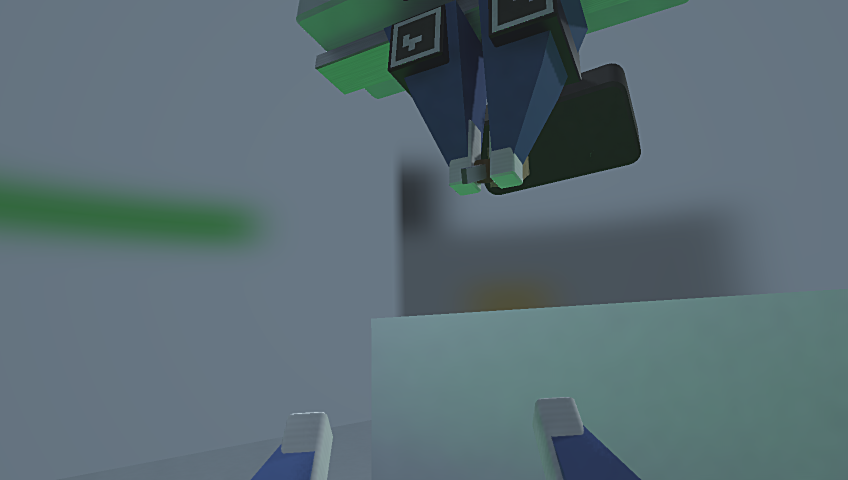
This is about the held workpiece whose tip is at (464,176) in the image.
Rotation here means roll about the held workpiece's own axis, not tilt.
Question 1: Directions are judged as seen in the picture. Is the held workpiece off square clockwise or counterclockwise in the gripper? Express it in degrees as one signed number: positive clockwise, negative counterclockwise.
6
